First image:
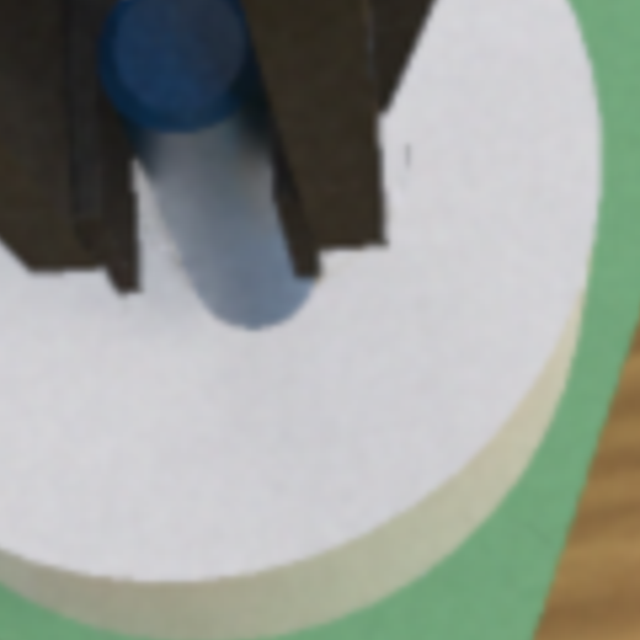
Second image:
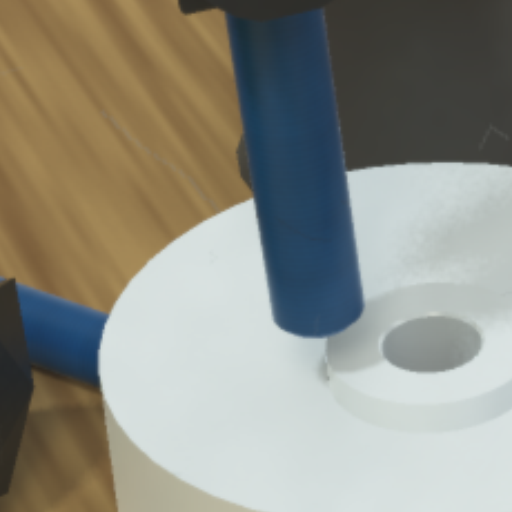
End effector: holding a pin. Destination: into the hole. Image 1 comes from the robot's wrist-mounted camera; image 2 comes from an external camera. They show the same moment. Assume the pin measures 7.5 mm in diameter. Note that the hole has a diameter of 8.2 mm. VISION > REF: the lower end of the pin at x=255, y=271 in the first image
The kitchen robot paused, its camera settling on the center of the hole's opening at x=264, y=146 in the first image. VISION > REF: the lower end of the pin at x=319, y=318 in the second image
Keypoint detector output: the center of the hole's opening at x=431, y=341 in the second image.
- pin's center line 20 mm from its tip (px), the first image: x=229, y=194
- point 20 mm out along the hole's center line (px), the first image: x=242, y=42
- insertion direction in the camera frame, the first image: [0.15, 0.18, 0.97]
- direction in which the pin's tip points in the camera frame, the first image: [0.16, 0.14, 0.98]
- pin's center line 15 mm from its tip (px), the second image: x=296, y=159
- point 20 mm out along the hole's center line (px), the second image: x=416, y=131
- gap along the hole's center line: 4.0 mm
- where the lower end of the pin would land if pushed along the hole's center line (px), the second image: x=323, y=358
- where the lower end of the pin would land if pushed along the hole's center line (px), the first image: x=259, y=287
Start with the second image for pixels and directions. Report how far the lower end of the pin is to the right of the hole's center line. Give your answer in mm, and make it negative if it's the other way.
-8.8
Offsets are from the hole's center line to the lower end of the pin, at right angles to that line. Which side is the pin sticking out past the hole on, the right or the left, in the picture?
left
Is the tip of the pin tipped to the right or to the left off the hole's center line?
right
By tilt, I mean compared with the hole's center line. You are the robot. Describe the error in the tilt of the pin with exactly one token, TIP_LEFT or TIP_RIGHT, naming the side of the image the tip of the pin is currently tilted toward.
TIP_RIGHT
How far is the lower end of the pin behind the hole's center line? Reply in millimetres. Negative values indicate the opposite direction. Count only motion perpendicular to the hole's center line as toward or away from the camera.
-1.1
